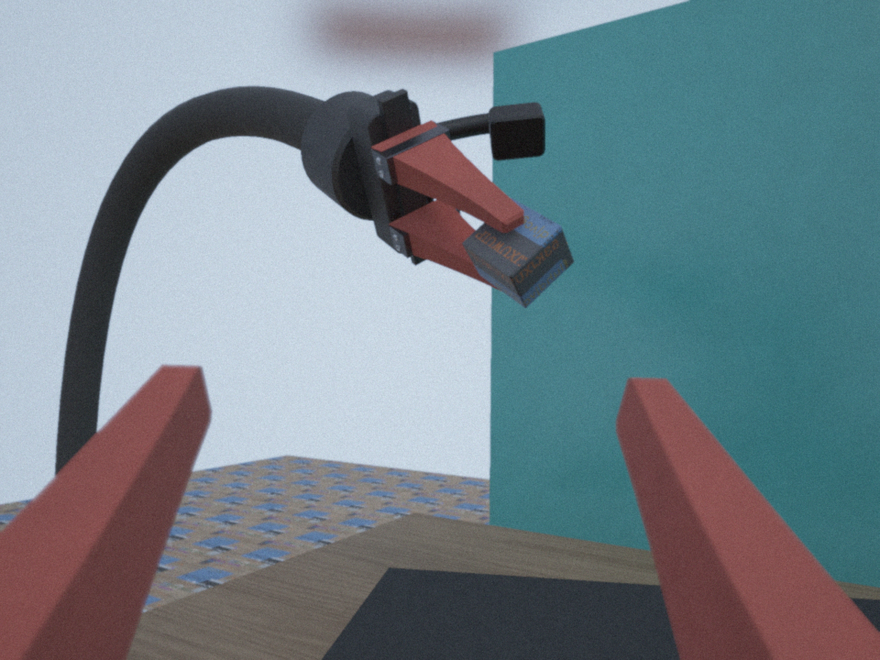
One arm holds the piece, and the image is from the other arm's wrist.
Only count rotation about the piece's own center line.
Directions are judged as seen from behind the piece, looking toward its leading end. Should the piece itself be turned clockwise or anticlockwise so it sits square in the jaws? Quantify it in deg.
18° anticlockwise
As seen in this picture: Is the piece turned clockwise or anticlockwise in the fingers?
Anticlockwise
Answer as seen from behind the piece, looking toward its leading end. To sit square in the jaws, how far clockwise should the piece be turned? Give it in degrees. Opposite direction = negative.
-18
